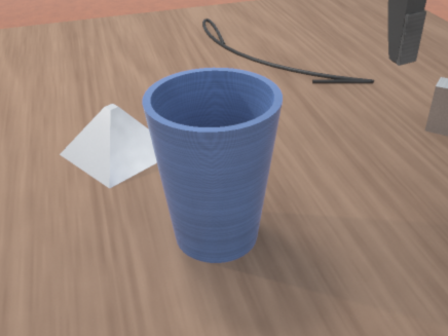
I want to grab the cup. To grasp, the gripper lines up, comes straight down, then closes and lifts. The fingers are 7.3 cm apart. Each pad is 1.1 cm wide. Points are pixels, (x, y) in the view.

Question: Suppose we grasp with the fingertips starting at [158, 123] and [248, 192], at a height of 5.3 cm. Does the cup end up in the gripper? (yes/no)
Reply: yes
